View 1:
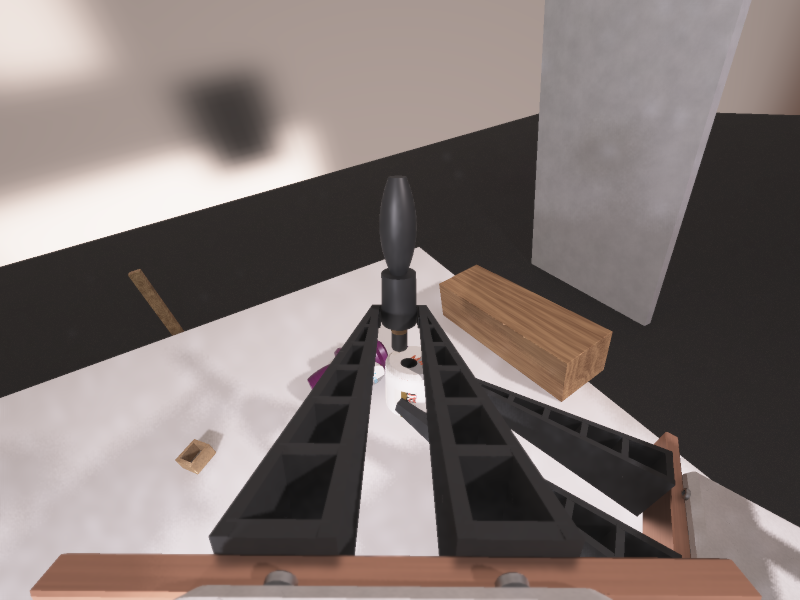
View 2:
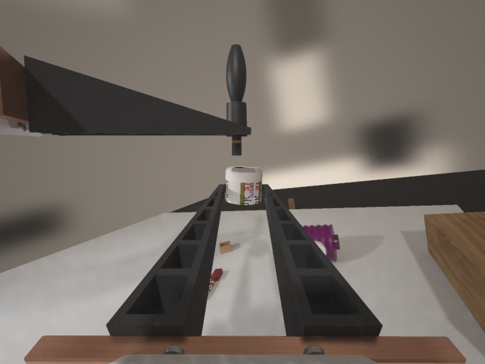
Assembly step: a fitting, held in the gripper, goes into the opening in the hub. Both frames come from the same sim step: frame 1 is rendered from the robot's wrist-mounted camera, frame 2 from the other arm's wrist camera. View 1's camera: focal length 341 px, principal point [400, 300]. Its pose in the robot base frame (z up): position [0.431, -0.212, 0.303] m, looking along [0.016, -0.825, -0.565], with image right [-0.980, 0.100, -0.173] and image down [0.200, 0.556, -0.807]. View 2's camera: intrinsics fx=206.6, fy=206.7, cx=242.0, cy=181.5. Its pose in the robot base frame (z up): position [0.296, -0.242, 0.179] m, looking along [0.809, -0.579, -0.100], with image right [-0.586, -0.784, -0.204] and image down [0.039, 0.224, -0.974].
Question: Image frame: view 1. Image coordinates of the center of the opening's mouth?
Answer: [408, 362]

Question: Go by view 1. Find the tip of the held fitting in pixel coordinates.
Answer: [399, 347]

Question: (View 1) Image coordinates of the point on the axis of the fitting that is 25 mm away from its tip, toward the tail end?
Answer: [399, 304]

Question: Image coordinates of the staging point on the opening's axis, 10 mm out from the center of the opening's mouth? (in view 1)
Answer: [409, 346]

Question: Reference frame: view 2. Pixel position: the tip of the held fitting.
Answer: [236, 155]

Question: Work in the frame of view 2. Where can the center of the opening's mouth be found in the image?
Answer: [239, 167]

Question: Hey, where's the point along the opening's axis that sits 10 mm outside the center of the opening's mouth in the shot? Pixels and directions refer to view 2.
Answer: [239, 155]

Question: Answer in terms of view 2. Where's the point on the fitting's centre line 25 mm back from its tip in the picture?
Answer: [236, 124]

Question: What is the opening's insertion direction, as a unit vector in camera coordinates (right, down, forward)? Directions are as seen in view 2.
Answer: [-0.03, 0.98, 0.17]

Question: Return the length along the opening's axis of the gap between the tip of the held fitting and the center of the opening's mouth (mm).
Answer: 9

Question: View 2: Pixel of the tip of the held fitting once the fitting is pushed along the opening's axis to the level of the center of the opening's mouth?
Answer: [236, 166]

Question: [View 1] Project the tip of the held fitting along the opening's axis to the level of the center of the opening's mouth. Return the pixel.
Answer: [399, 362]

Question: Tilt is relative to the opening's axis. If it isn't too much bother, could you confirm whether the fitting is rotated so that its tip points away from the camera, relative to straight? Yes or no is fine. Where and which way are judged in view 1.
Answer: Yes

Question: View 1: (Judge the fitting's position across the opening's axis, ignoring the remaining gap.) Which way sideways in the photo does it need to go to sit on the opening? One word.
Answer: right

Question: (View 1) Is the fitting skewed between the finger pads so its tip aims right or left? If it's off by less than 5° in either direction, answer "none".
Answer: none

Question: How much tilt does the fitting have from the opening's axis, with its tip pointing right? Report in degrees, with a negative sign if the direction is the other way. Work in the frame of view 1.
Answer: 1

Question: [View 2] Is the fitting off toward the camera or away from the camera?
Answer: away from the camera

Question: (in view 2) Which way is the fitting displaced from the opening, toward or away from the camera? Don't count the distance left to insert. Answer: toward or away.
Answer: away
